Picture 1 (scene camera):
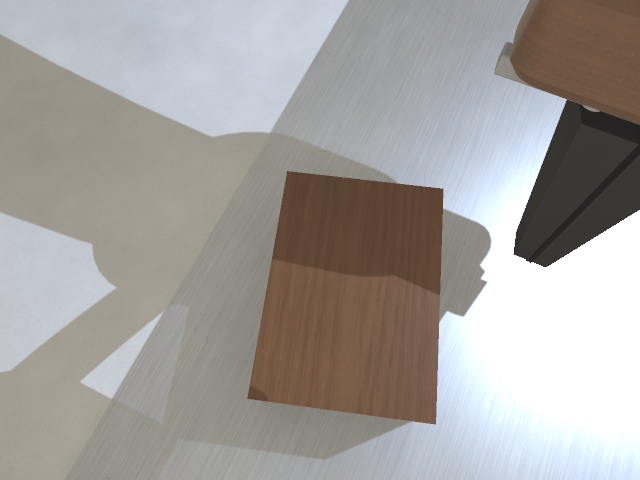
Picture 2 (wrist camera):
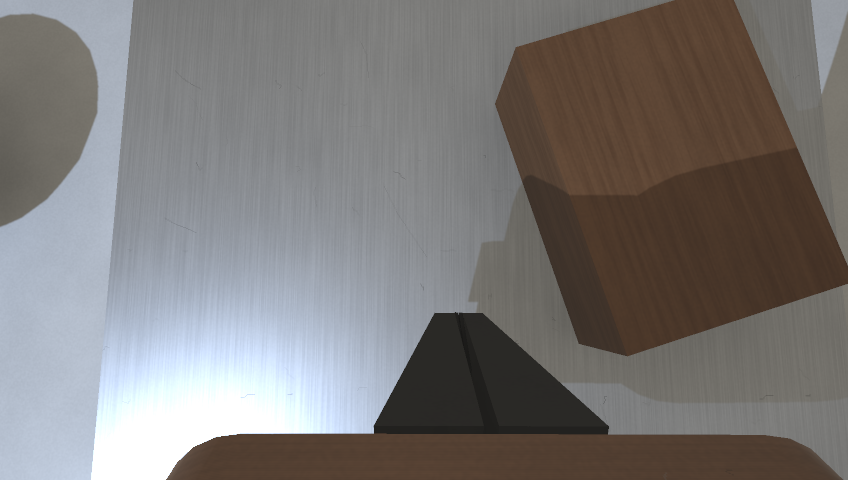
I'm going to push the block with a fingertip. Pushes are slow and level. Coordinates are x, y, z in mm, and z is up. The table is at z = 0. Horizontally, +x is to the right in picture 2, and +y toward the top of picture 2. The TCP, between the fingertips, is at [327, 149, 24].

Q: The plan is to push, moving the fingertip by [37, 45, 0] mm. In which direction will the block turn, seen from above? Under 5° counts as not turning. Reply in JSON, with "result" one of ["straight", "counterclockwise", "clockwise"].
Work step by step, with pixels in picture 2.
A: The push goes from [457, 335] to [584, 176].
In picture 2, it goes mostly up.
The center of mass is at [646, 179]. Projected to the push's height, it's at [656, 173].
The push's line passes left of the center of mass.
Pushing up, left of the center of mass, turns it clockwise.
Answer: {"result": "clockwise"}
